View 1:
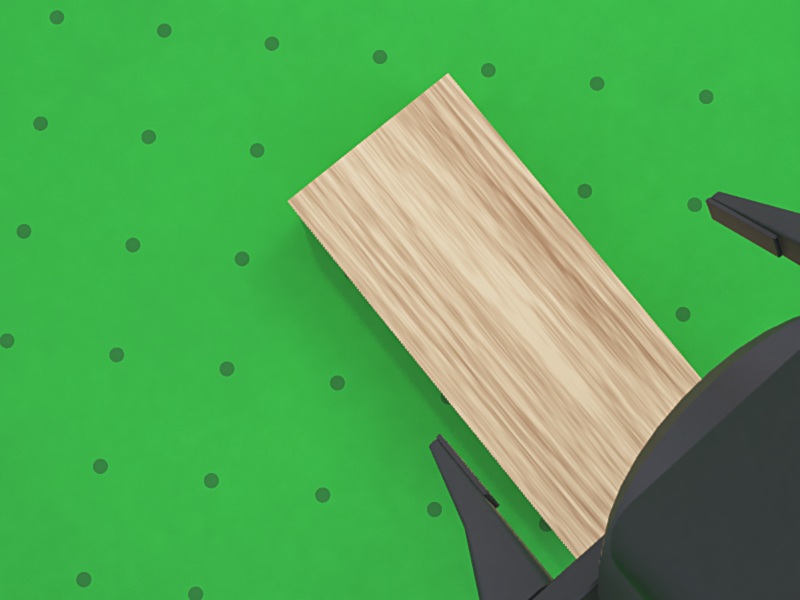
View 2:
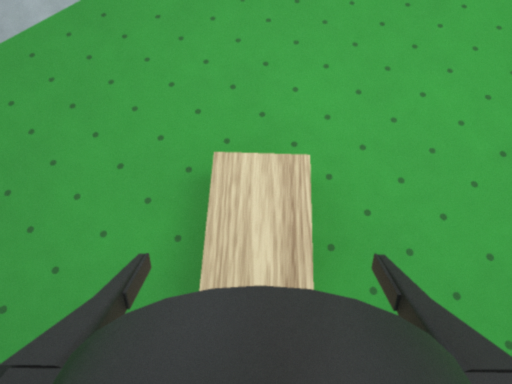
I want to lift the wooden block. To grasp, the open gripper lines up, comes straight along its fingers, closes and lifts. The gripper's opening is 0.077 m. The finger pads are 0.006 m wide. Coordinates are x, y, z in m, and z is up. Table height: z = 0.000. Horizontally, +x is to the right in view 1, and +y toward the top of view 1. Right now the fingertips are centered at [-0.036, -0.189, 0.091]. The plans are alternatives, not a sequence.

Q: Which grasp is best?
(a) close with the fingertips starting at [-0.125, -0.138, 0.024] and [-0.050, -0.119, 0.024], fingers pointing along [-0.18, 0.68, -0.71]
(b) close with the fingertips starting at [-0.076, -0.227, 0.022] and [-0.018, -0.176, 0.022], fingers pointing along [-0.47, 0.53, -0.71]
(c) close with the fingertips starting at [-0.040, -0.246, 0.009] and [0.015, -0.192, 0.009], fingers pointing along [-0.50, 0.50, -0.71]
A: (c)
